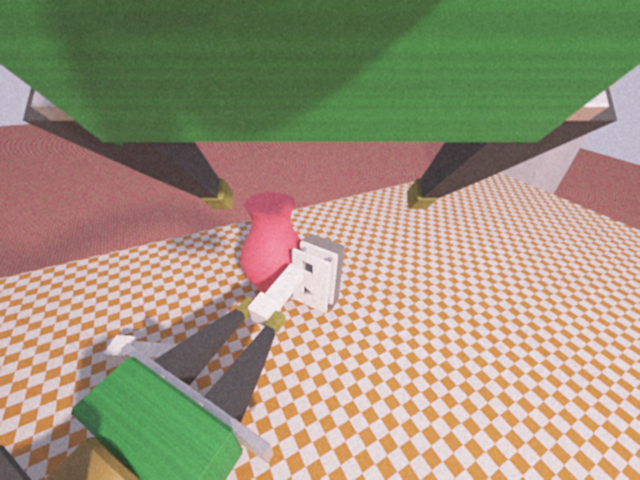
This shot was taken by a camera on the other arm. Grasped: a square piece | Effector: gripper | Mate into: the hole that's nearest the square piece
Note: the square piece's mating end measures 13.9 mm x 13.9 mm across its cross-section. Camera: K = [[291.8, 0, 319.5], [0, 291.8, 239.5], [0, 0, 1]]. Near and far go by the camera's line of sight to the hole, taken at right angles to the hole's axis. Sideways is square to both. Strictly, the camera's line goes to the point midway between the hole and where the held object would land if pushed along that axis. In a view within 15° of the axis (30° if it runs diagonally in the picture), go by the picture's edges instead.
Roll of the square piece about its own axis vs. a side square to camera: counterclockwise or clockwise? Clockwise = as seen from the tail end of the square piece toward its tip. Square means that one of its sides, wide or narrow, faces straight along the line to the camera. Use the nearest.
Counterclockwise
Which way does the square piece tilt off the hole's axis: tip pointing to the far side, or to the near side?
Near side
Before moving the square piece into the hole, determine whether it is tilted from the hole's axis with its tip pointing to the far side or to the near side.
Near side
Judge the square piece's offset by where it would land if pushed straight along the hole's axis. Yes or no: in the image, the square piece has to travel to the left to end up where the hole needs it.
No
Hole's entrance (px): [306, 268]
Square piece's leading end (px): [297, 270]
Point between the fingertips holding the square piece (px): [266, 308]
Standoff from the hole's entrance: 8.7 mm
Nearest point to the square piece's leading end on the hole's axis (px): [301, 273]
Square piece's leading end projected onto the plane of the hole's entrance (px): [302, 265]
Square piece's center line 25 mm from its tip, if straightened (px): [282, 286]
